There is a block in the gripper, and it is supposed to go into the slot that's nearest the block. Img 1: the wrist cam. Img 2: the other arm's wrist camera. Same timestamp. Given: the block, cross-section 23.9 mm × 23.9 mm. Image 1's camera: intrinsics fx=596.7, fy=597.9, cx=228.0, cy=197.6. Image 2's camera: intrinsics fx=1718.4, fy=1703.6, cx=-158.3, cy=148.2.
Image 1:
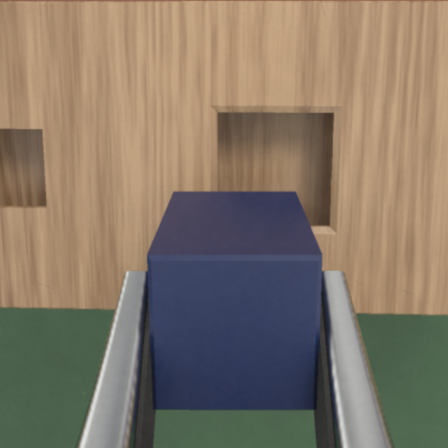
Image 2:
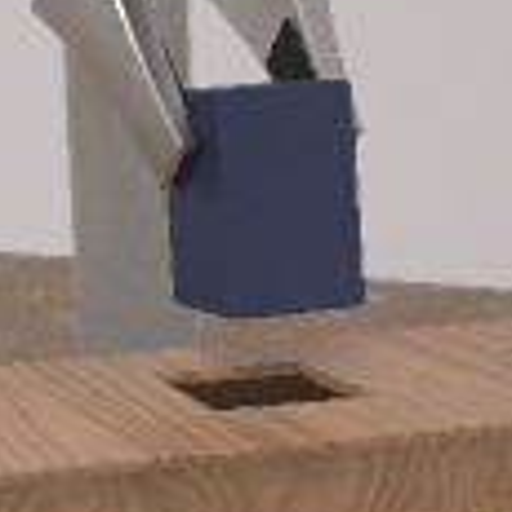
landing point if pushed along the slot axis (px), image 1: (235, 235)
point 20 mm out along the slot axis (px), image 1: (278, 188)

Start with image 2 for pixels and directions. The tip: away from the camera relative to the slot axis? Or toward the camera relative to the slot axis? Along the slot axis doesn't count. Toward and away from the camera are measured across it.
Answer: away
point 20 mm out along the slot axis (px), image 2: (257, 264)
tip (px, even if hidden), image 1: (234, 248)

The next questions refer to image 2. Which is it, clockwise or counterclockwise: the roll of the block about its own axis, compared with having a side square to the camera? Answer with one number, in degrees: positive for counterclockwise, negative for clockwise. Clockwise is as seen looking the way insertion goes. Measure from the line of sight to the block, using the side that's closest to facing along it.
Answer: 25
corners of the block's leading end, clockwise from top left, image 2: (179, 304), (297, 291), (360, 306), (233, 320)
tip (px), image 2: (267, 305)
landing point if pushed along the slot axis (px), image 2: (268, 363)

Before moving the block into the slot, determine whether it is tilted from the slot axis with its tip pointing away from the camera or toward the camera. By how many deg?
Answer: toward, 2°

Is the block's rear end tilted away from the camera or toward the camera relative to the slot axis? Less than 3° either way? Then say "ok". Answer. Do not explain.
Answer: ok
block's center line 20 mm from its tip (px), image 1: (234, 286)
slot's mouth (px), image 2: (260, 384)

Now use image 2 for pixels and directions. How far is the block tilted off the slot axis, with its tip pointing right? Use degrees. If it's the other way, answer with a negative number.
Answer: 3

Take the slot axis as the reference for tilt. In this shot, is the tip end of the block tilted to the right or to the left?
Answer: It's tilted to the right.
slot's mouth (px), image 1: (274, 171)
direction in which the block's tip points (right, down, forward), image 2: [0.08, 1.00, 0.05]

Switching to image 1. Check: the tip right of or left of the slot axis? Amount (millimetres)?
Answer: left, 8.2 mm

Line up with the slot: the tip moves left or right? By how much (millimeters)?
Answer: right, 8.2 mm
